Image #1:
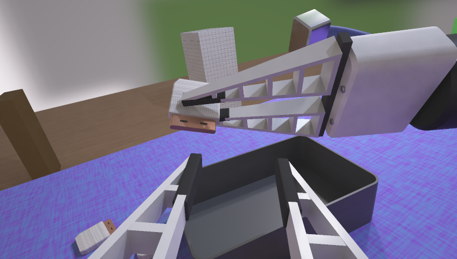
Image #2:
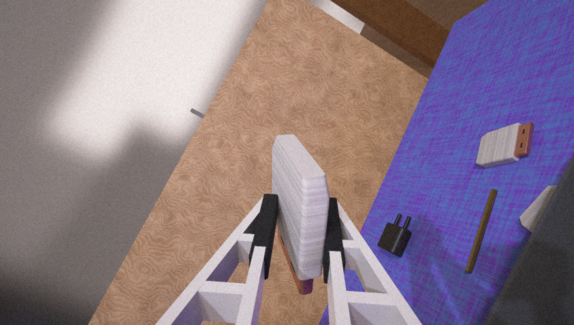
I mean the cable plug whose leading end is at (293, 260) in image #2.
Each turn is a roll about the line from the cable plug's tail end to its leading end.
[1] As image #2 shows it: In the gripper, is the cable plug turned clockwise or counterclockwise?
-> counterclockwise
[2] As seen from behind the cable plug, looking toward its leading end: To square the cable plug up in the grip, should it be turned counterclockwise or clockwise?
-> clockwise
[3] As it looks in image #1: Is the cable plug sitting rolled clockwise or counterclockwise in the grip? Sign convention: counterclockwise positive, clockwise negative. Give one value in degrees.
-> -20
